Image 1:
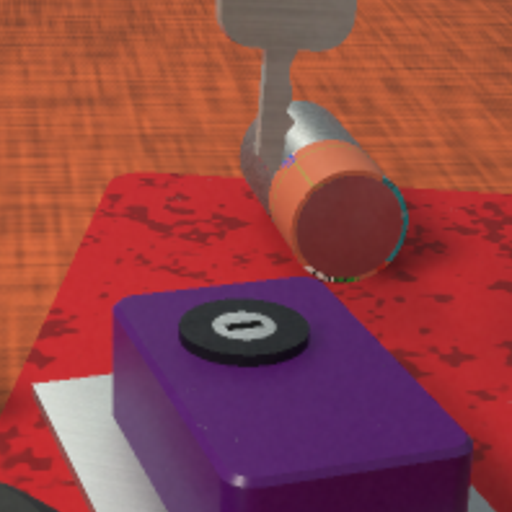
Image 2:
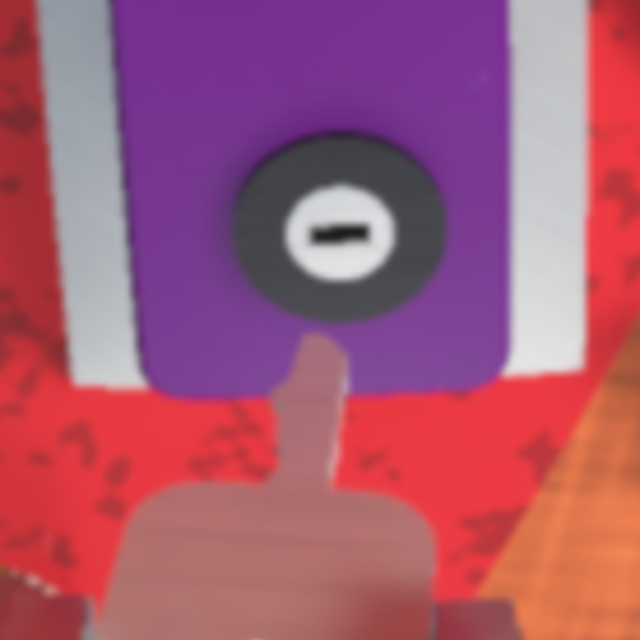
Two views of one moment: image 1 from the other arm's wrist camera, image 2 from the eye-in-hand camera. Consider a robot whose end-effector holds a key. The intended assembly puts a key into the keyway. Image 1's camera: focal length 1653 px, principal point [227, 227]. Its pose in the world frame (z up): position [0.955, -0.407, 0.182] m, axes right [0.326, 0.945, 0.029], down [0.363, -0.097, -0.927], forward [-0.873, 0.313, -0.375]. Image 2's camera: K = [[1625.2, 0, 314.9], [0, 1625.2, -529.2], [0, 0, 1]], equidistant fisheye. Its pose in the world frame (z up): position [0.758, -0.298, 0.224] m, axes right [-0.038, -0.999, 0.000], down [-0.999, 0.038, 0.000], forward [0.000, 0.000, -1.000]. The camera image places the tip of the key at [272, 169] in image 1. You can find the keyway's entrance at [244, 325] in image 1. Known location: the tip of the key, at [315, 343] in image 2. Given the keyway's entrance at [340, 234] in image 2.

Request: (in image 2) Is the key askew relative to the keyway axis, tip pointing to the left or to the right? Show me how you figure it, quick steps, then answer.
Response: Tip at [315, 343]
30 mm back along its center line: [281, 541]
If it were straight, that would be at [315, 504]
The difference has a component of 34.6 px to the left
At about 11.14 px/mm, that's 34.6 / 11.14 = 3.1 mm
Its back end leans asin(3.1 / 30) = 6° that way, so its tip points to the right
So: right
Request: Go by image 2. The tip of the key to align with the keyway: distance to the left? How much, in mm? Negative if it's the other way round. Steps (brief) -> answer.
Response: Tip at [315, 343], keyway at [340, 234]
Gap along the axis ≈ 36.3 mm
Pushed straight in, it lands at [315, 200]
Its miss has a component of 24.5 px to the left
Scale that way ≈ 7.91 px/mm
Offset = 24.5 / 7.91 = 3.1 mm
So: -3.1
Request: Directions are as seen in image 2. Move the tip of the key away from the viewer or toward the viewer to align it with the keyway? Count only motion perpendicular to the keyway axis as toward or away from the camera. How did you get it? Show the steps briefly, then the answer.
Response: Image 2: tip at [315, 343], keyway at [340, 234]
Image 1: tip at [272, 169], keyway at [244, 325]
Let g be the gap along the axis, d the offset away from image 2's camera, and s the offset to the right in image 2
s ≈ -3.1 mm
In image 2 it looks 12.0 mm out along the axis: 0.45 g + 0.89 d + 0.01 s = 12.0
In image 1 it looks 31.2 mm out along the axis: 0.9 g + 0.4 d - 0.14 s = 31.2
Solving: g = 36.3 mm, d = -4.9 mm
So: away
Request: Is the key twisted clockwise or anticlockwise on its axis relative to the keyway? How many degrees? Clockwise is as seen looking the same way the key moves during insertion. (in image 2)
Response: clockwise, 2 deg
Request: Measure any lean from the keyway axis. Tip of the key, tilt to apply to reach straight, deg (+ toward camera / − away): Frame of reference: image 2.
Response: -9°
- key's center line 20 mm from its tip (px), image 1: [281, 70]
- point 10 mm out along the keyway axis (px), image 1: [245, 282]
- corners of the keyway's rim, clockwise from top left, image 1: [223, 324], [259, 320], [264, 326], [228, 331]
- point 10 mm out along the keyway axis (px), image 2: [341, 269]
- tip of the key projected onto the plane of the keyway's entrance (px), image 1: [265, 334]
